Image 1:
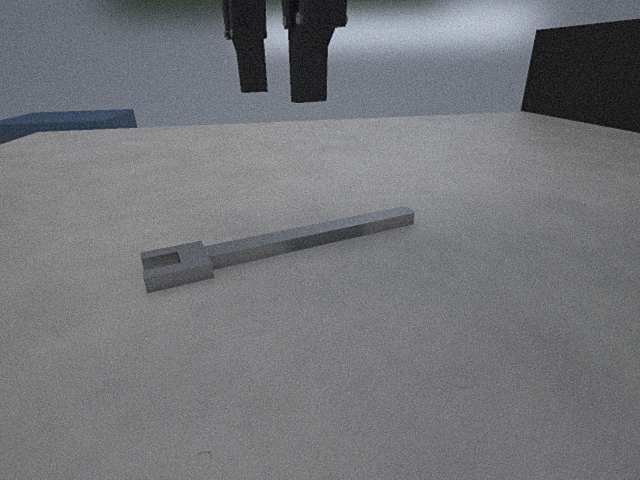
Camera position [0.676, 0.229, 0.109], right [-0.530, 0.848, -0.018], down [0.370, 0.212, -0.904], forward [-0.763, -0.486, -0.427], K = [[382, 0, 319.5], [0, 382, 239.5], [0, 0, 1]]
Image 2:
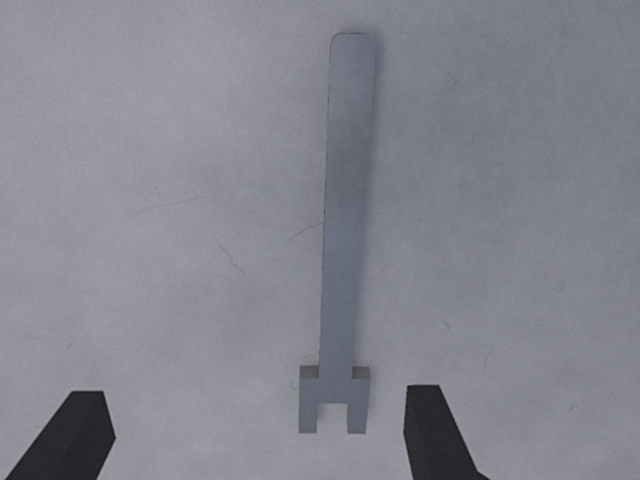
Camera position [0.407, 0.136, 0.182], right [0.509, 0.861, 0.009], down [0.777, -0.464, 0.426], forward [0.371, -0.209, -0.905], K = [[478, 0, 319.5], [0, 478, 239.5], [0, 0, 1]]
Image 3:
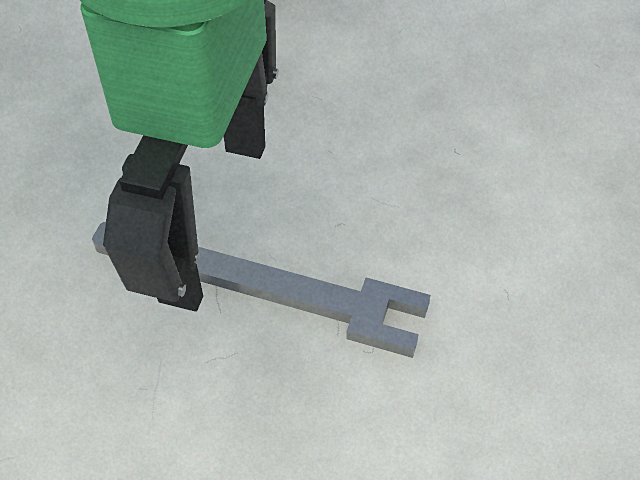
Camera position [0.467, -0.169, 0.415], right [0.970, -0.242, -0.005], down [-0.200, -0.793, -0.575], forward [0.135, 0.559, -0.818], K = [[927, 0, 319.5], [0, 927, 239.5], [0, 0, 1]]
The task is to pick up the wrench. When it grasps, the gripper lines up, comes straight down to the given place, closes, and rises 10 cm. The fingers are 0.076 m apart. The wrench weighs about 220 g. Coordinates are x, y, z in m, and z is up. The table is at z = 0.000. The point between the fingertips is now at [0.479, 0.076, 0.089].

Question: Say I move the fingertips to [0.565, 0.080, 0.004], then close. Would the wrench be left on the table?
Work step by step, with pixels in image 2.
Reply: Open fingertips: [304, 392] and [461, 389]
Their height above the table: 0.004 m
Way in: a finger hits the wrench at [304, 412].
Answer: Yes
